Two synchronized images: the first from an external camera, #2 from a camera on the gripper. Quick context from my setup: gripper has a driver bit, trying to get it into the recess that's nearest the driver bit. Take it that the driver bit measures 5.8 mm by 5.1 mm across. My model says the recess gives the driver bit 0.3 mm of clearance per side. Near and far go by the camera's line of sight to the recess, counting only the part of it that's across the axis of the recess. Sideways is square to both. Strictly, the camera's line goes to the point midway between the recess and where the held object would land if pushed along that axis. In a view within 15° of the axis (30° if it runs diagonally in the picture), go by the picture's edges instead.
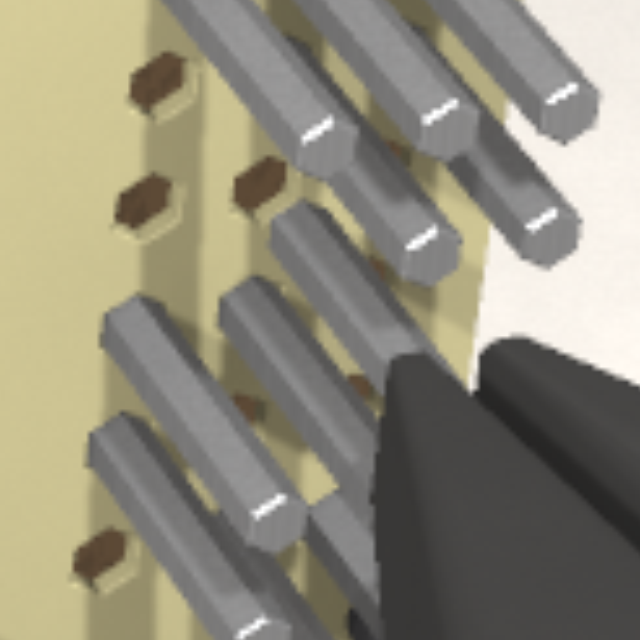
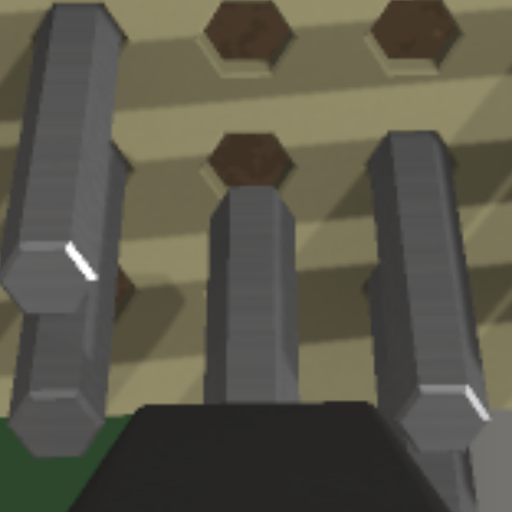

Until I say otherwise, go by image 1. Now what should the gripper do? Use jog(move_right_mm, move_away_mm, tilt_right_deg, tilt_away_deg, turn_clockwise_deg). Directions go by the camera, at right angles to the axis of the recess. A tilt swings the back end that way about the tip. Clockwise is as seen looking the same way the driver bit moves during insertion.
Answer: jog(-0.2, 0.2, 0, 0, 0)
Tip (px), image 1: [296, 226]
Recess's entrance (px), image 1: [265, 191]
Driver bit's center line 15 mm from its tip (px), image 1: [374, 326]
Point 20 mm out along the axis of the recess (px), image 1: [368, 322]
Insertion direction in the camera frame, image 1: [-0.41, -0.39, 0.82]
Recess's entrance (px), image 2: [248, 169]
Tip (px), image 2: [252, 214]
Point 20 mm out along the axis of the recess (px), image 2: [248, 336]
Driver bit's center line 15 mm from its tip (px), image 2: [251, 345]
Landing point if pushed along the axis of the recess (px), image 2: [251, 169]
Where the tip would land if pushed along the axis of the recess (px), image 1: [266, 188]
